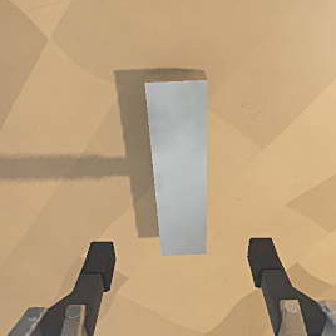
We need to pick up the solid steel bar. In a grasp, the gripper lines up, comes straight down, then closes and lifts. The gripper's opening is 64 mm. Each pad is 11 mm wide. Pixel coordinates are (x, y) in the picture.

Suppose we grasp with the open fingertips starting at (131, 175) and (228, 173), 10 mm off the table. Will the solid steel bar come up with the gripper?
Yes.
